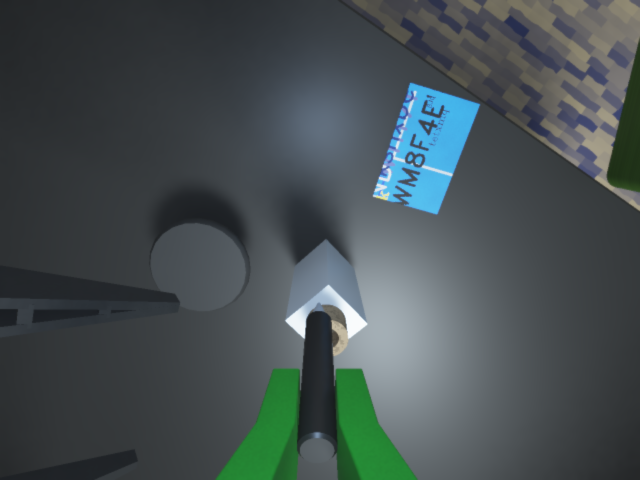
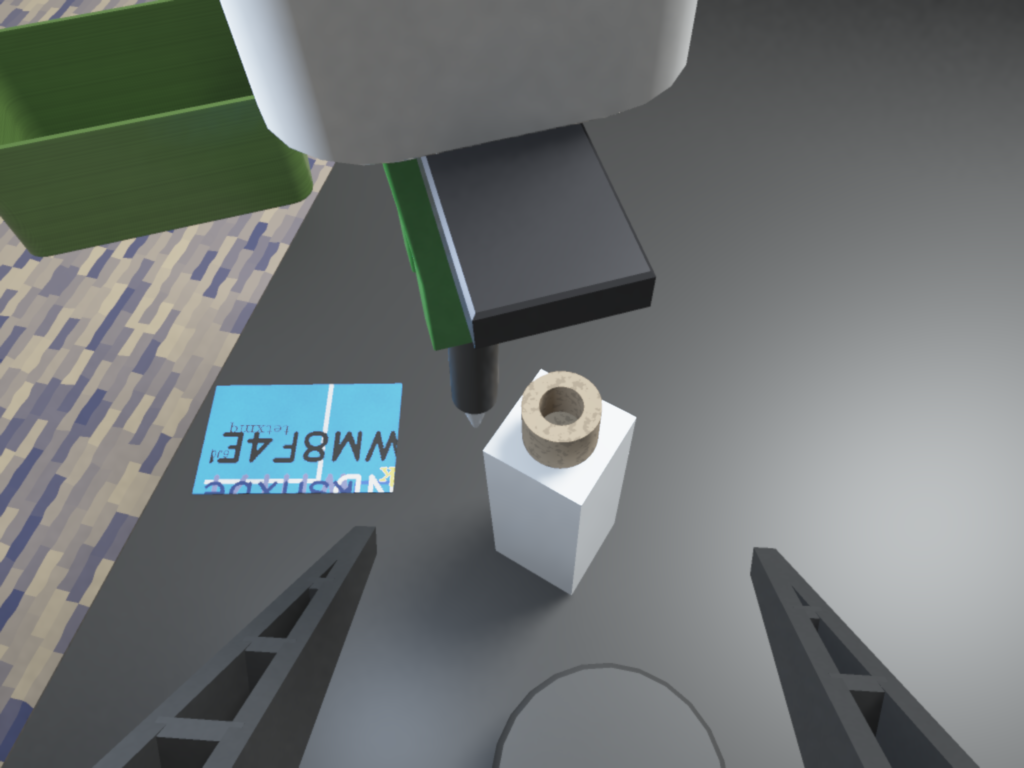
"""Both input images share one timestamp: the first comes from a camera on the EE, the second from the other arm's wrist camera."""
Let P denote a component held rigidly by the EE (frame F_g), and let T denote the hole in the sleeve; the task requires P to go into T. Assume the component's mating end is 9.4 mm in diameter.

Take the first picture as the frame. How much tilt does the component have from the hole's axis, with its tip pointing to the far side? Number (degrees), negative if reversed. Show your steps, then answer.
If it were straight, the component would be seen about 28° from end-on
It's seen about 31° from end-on
Its tail end leans 31 - 28 = 3° to the far side, so its tip points to the near side
So: -3

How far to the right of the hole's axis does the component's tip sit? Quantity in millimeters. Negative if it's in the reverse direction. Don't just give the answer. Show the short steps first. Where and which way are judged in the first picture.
Tip at (318, 304), hole at (326, 338)
Gap along the axis ≈ 9.9 mm
Pushed straight in, it lands at (318, 295)
Its miss has a component of 7.3 px left
Scale that way ≈ 1.81 px/mm
Offset = 7.3 / 1.81 = 4.0 mm
So: -4.0

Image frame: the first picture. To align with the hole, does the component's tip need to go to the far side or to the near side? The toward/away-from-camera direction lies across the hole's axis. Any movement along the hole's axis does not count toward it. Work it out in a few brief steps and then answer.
The first picture: tip at (318, 304), hole at (326, 338)
The second picture: tip at (475, 424), hole at (561, 405)
Let g be the gap along the axis, d the offset away from the first picture's camera, and s the offset to the right in the first picture
s ≈ -4.0 mm
In the first picture it looks -17.3 mm out along the axis: 0.54 g + 0.84 d + 0.01 s = -17.3
In the second picture it looks -23.8 mm across the axis (right is positive): 0.94 d - 0.35 s = -23.8
Solving: g = 9.7 mm, d = -26.8 mm
So: Far side
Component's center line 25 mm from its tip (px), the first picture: (318, 332)
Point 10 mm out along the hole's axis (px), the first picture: (327, 349)
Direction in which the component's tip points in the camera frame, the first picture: [0.00, -0.35, 0.94]
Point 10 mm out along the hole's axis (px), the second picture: (562, 388)
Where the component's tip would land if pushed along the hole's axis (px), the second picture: (478, 441)

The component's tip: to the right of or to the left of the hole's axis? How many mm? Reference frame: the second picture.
25.0 mm left

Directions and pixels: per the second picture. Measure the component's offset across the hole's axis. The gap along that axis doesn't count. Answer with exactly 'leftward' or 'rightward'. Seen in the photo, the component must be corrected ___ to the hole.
rightward

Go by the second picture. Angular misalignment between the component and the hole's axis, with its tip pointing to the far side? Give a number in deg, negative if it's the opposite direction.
0

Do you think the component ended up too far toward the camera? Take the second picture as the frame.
Yes

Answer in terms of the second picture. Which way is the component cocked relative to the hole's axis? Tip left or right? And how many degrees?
3° left
